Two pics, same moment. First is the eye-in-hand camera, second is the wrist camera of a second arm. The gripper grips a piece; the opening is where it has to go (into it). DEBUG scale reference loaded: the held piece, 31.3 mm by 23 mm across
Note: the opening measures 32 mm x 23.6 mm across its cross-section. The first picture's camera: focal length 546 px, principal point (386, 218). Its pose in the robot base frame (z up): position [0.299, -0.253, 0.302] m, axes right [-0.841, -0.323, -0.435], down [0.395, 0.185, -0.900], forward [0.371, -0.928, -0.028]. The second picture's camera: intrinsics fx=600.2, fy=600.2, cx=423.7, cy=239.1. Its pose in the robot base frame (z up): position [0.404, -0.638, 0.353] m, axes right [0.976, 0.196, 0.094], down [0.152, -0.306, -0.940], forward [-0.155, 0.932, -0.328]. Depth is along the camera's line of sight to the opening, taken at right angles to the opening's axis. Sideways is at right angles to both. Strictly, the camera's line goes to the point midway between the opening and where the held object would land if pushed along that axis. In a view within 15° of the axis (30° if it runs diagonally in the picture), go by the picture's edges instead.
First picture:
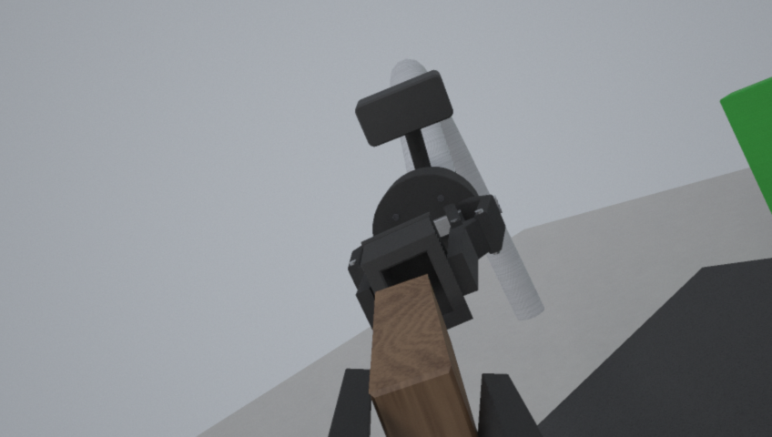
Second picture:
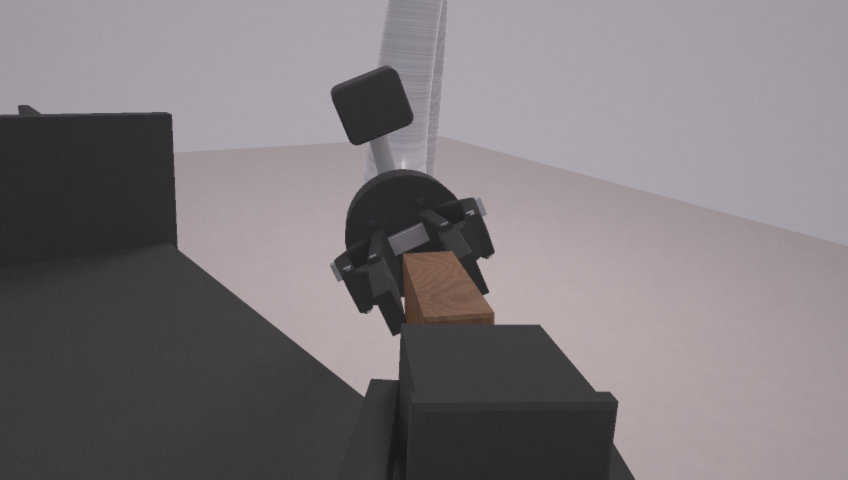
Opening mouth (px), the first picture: (417, 292)
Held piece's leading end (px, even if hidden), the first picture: (413, 315)
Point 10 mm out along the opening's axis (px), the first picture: (418, 298)
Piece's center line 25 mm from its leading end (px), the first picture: (416, 338)
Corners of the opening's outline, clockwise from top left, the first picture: (381, 272), (426, 252), (453, 311), (408, 330)
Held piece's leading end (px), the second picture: (460, 361)
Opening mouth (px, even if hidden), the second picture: (465, 402)
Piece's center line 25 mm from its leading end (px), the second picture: (449, 333)
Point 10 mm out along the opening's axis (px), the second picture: (459, 386)
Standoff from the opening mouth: 2.8 cm
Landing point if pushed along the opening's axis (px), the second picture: (478, 402)
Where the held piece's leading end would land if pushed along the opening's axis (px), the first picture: (410, 295)
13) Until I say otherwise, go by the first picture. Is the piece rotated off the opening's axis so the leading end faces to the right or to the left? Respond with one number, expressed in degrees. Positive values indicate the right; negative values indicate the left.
0
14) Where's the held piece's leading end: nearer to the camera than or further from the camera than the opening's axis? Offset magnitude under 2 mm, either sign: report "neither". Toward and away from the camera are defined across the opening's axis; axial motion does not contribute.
neither
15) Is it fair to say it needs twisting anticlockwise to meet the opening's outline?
Yes
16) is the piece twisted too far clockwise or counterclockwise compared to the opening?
clockwise
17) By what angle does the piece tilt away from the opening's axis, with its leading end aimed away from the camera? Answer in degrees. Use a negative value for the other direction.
0
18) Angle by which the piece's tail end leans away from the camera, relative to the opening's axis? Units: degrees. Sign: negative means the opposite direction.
0
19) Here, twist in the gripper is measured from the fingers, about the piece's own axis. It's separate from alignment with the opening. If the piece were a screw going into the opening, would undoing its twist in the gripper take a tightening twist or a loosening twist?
It would take a tightening twist of 22 degrees.
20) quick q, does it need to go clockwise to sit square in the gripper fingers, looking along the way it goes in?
yes
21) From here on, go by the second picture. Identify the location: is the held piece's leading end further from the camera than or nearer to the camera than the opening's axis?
Further
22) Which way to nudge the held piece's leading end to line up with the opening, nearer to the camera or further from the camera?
Nearer
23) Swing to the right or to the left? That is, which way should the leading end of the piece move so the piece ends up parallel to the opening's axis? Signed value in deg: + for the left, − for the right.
0
